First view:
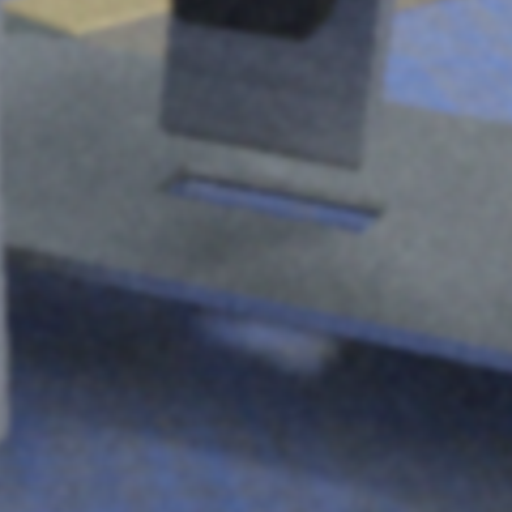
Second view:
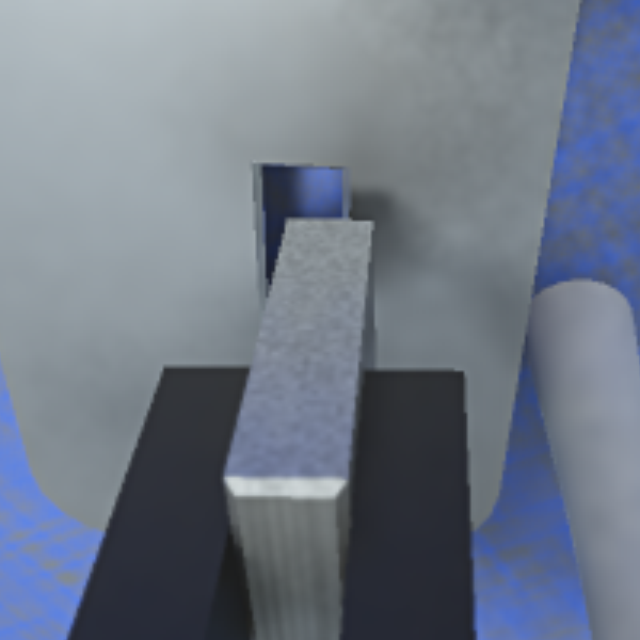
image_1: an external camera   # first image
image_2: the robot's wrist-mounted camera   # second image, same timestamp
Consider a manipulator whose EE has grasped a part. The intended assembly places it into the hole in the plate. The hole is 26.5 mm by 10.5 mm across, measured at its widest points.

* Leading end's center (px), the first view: (268, 142)
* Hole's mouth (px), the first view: (273, 196)
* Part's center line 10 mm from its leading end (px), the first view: (276, 66)
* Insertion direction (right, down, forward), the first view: [-0.09, 0.96, 0.27]
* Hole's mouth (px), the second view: (302, 254)
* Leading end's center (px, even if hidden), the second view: (335, 300)
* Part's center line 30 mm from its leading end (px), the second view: (306, 503)
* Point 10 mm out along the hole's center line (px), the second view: (292, 303)
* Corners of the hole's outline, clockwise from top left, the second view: (259, 169), (342, 173), (340, 329), (267, 325)
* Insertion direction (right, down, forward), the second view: [0.01, -0.53, 0.85]
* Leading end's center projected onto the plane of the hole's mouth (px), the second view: (341, 255)
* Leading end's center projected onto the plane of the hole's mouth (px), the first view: (261, 210)
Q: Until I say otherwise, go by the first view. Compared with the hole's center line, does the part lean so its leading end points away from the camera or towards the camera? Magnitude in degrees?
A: Away, 0.3°
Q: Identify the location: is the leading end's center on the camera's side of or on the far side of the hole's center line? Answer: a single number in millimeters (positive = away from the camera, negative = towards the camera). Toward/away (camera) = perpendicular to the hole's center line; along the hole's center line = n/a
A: -5.1
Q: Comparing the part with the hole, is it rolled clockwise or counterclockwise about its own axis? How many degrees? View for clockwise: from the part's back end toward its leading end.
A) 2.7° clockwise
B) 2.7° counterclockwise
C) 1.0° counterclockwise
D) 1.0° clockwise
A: B
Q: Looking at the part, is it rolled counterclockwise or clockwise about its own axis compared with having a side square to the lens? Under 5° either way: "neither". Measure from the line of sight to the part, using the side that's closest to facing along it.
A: Clockwise
